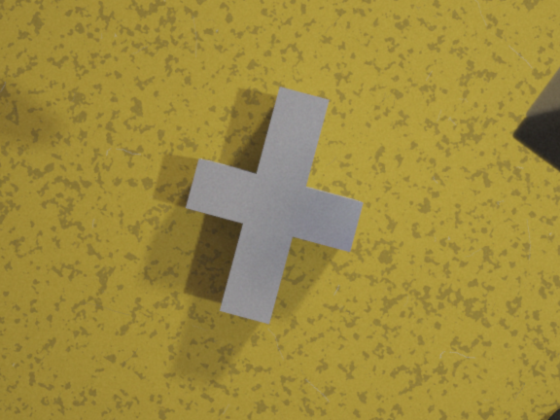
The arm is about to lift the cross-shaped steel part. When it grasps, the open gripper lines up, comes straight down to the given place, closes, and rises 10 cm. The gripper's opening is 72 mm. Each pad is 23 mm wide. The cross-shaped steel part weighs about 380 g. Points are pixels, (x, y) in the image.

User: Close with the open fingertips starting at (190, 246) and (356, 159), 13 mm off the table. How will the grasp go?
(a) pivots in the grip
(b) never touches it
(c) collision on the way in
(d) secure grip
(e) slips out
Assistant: d
